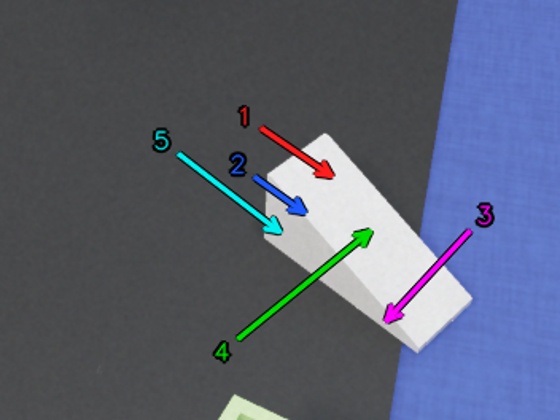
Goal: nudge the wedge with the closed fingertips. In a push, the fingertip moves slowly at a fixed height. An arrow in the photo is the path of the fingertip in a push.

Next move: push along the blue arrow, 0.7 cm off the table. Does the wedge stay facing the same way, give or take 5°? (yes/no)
yes

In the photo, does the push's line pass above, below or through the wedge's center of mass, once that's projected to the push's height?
Through it

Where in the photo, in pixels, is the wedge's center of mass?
(346, 233)

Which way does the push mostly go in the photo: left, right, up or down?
right

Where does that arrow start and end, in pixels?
From (255, 177) to (303, 212)
